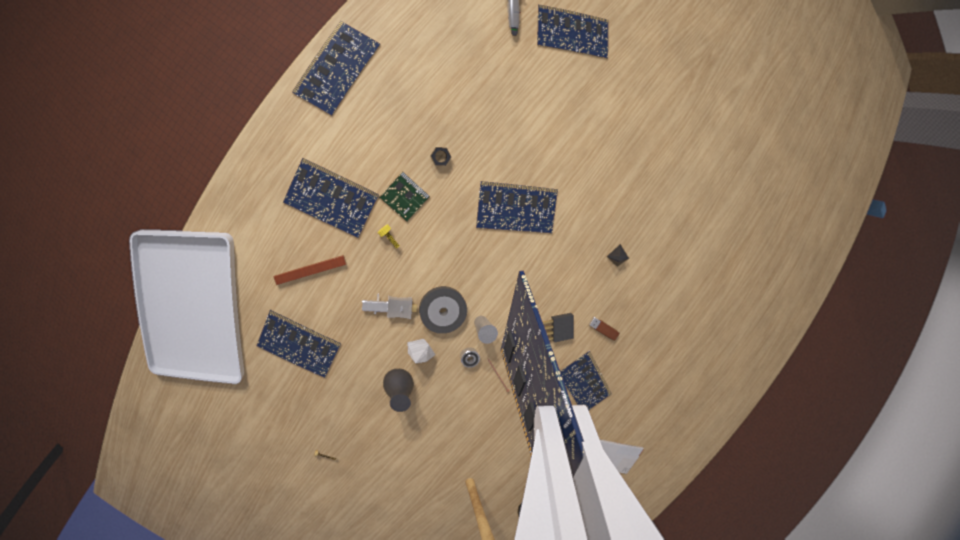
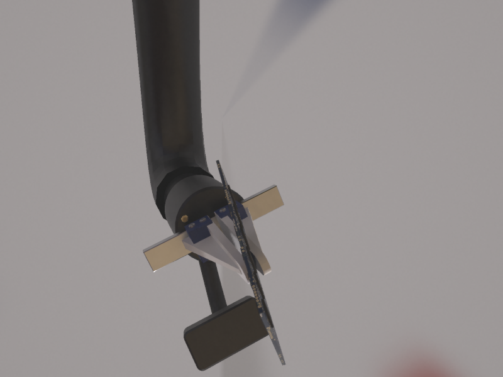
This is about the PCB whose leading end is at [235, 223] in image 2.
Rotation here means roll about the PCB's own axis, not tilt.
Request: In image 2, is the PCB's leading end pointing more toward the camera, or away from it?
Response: toward
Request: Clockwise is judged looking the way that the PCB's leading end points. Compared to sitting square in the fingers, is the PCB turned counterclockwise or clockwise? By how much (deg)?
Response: counterclockwise, 14 deg
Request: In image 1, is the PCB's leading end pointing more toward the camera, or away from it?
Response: away
